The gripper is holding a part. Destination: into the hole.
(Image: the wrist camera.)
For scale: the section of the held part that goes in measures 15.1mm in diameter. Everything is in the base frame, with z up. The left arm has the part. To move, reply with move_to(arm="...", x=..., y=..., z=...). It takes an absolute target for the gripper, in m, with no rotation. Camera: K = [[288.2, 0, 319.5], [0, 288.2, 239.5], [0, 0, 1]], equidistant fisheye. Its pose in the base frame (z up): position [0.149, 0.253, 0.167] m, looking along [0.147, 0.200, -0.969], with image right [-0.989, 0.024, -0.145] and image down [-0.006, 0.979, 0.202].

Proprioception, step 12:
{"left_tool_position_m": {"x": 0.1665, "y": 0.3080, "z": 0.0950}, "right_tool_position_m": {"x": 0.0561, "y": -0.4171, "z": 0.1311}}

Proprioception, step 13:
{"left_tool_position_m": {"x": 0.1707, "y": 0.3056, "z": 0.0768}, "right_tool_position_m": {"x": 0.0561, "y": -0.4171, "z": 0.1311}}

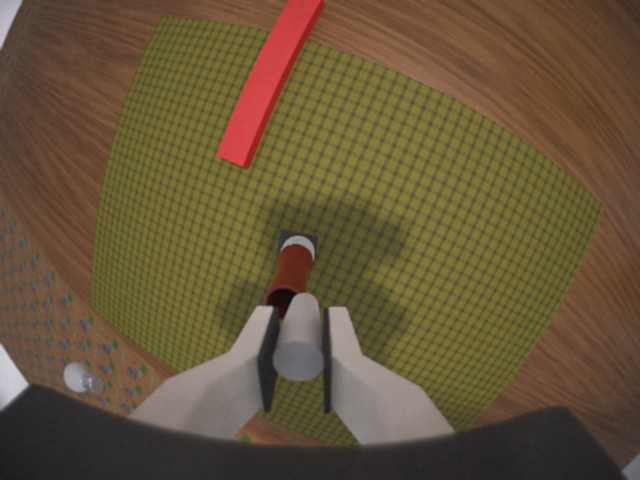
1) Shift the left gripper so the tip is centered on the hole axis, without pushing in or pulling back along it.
move_to(arm="left", x=0.1800, y=0.3063, z=0.0781)

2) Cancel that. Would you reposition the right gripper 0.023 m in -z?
move_to(arm="right", x=0.0561, y=-0.4171, z=0.1081)

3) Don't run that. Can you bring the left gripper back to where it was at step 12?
move_to(arm="left", x=0.1665, y=0.3080, z=0.0950)
